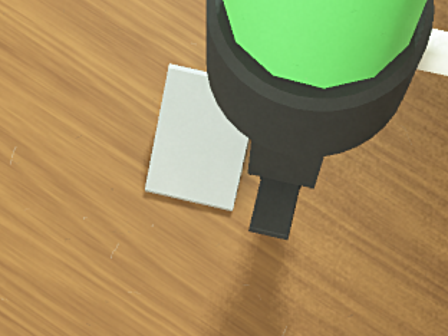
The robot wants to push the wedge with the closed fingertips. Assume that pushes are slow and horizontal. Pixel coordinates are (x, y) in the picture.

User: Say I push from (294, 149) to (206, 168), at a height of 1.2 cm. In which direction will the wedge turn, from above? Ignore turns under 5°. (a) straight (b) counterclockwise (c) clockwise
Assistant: c
